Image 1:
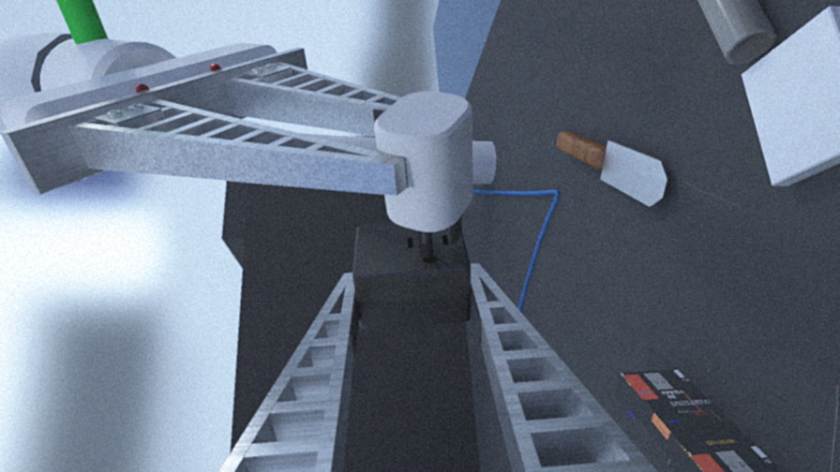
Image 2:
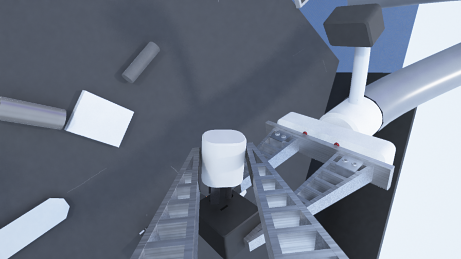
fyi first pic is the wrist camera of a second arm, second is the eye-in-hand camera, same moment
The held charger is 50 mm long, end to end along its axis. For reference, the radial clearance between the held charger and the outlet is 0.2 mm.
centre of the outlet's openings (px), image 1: (428, 249)
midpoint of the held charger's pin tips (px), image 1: (434, 243)
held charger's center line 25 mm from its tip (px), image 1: (429, 185)
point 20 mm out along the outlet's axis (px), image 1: (426, 198)
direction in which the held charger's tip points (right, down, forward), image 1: [0.08, 0.75, 0.65]
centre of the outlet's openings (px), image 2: (223, 199)
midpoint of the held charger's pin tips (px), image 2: (220, 198)
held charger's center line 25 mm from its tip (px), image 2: (222, 169)
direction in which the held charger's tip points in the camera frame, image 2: [-0.06, 0.92, 0.39]
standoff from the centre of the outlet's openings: 1.3 mm
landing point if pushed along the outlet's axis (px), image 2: (220, 199)
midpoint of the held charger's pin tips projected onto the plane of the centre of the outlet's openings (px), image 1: (434, 246)
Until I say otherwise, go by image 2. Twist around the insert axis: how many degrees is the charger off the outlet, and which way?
32°, clockwise
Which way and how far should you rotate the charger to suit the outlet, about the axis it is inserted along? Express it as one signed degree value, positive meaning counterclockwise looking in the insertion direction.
+32°
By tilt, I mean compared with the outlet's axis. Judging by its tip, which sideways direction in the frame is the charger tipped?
Left
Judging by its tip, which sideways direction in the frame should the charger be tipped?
Right
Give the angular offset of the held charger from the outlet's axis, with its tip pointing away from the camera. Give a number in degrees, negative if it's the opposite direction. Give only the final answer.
-3
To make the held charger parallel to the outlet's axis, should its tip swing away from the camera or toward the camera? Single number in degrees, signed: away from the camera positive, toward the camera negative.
3
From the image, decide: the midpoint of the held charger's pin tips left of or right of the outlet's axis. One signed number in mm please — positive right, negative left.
-2.3
